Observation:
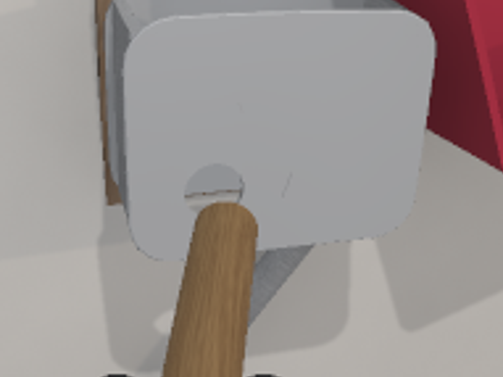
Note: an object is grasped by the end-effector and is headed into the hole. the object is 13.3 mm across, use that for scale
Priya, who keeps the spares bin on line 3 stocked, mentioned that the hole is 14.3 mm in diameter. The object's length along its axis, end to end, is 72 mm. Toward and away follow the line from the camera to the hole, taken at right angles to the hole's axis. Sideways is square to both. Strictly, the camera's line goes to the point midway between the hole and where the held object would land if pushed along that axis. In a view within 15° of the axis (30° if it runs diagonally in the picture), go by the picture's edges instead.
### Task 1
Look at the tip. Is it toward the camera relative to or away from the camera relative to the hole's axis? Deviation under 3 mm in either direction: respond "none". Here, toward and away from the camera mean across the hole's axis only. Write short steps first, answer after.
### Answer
Tip at (226, 225), hole at (214, 191)
Gap along the axis ≈ 23.6 mm
Pushed straight in, it lands at (202, 178)
Its miss has a component of 17.4 px toward the camera
Scale that way ≈ 3.71 px/mm
Offset = 17.4 / 3.71 = 4.7 mm
=> Toward
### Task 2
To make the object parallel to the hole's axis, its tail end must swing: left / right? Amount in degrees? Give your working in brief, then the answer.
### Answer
Tip at (226, 225)
30 mm back along its center line: (212, 310)
If it were straight, that would be at (266, 302)
The difference has a component of 51.6 px left
At about 5.49 px/mm, that's 51.6 / 5.49 = 9.4 mm
Its tail end leans asin(9.4 / 30) = 18° that way, so its tip points right
=> Right, 18°
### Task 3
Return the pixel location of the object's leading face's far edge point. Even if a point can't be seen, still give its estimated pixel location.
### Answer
(236, 245)
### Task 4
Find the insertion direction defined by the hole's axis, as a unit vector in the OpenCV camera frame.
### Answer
[-0.33, -0.62, 0.71]
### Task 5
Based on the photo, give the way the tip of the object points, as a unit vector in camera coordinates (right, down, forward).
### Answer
[0.00, -0.67, 0.74]
